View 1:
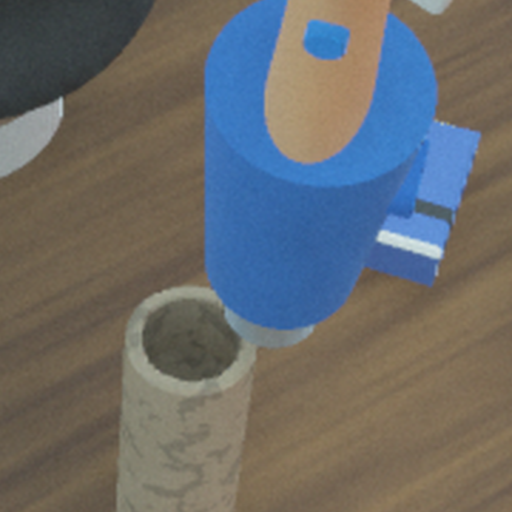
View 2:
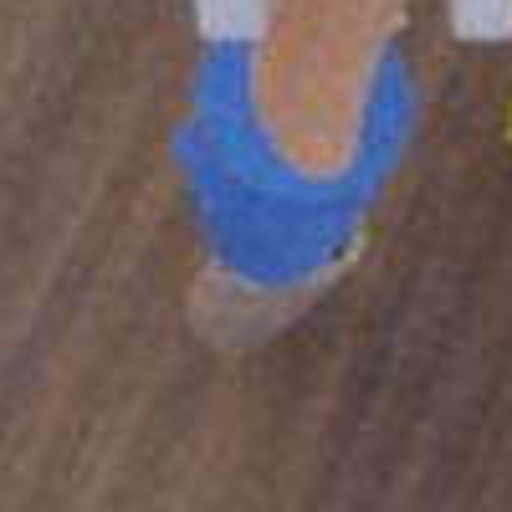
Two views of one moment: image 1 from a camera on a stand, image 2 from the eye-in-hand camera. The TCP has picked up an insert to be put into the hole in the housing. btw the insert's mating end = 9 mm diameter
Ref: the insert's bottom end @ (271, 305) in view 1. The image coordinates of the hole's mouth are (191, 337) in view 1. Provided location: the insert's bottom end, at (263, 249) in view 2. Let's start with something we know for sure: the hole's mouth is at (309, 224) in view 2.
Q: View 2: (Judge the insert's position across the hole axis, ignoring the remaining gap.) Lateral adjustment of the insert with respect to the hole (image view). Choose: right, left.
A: Right

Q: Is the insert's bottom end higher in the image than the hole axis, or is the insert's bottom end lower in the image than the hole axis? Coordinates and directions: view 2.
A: Lower

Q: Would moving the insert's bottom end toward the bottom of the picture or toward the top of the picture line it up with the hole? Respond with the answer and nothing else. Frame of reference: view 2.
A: Up

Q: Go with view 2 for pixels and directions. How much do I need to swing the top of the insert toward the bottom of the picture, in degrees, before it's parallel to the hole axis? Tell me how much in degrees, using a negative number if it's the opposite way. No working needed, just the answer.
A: 6

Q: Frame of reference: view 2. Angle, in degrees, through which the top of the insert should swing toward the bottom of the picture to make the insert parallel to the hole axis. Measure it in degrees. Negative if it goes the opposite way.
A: 6

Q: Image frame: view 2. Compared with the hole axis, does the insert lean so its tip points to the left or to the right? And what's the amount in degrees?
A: 5° right
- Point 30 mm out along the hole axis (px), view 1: (210, 136)
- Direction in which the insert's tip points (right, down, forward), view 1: [0.00, 0.47, 0.88]
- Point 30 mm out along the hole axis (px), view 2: (376, 149)
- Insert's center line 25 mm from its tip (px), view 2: (288, 157)
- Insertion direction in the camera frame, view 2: [-0.22, 0.18, 0.96]
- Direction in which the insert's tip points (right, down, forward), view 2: [-0.13, 0.29, 0.95]
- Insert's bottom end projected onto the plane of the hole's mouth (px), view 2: (254, 259)
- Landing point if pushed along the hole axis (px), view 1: (266, 337)

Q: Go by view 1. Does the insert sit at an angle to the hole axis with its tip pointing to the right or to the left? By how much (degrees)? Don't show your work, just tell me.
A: 2° left

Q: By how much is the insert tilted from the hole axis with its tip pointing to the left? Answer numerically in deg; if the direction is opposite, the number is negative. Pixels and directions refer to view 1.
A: 2
